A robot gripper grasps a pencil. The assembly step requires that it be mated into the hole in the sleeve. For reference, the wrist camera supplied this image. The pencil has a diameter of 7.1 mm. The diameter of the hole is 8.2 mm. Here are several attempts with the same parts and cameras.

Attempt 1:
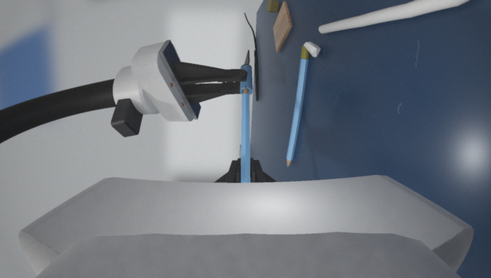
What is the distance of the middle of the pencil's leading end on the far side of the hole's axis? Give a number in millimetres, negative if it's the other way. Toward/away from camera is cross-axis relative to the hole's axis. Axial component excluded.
-27.9
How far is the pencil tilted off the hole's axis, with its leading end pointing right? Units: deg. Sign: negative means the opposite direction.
0
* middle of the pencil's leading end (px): (245, 85)
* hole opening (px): (246, 91)
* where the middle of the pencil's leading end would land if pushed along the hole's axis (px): (245, 71)

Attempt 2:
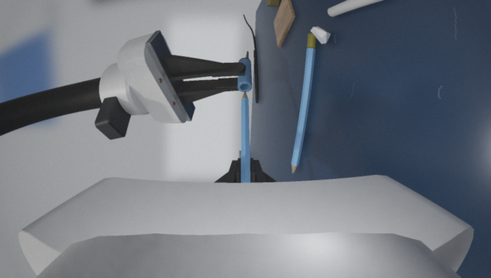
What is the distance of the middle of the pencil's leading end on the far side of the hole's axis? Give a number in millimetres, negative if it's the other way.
0.0
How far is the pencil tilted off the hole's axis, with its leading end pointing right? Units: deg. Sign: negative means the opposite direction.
0
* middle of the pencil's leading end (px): (244, 90)
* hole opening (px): (244, 87)
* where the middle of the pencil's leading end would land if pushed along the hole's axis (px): (244, 87)

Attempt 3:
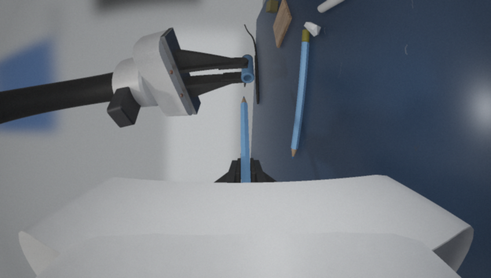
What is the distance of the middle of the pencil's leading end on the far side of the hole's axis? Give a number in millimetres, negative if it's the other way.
0.8
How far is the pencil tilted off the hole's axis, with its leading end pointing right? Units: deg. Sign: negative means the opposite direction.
-1
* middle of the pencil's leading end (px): (243, 96)
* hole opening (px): (247, 78)
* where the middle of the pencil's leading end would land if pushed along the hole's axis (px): (243, 79)

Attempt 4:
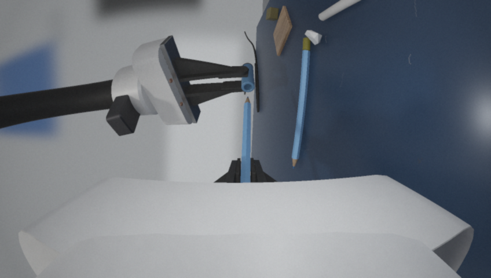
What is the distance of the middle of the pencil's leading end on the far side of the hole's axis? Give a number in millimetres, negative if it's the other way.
-3.8
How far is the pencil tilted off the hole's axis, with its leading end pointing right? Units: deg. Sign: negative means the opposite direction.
2
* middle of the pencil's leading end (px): (247, 96)
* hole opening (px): (248, 87)
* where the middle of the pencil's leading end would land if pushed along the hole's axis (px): (247, 84)

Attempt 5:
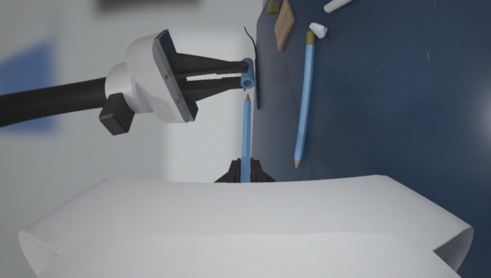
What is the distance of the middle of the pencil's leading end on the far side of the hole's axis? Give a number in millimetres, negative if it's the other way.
2.7
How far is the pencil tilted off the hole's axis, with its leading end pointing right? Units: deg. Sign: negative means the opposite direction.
2
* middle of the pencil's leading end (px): (247, 94)
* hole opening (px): (247, 83)
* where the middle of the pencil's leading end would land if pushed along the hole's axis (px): (247, 86)

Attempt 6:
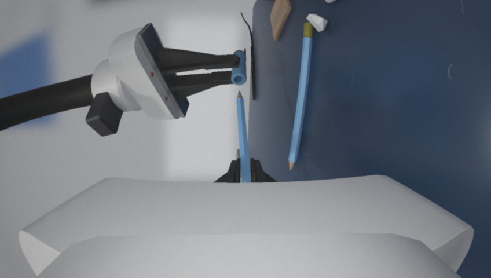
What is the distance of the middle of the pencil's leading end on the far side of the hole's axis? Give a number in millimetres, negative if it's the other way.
9.6
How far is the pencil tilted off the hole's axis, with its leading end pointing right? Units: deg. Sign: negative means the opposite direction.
-3
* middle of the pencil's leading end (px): (239, 90)
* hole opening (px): (238, 79)
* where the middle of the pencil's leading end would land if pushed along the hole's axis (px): (239, 87)

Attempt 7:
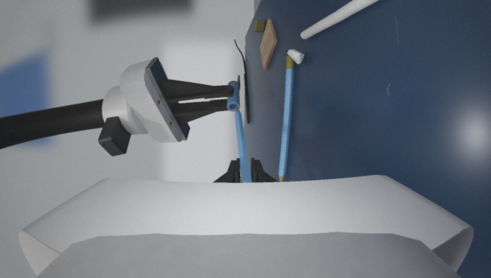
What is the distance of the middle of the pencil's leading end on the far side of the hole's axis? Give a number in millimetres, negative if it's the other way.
-6.3
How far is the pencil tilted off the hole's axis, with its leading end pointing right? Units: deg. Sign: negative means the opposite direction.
-3
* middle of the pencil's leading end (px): (237, 107)
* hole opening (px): (233, 107)
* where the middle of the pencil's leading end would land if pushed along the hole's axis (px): (237, 102)

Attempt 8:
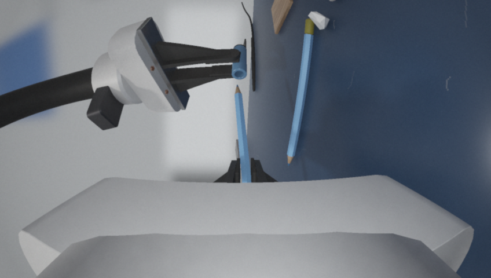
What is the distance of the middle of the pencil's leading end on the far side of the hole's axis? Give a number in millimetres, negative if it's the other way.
3.6
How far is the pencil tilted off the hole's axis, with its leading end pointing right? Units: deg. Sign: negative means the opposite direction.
-5
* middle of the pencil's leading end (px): (237, 84)
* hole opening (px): (239, 74)
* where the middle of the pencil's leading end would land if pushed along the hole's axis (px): (237, 77)
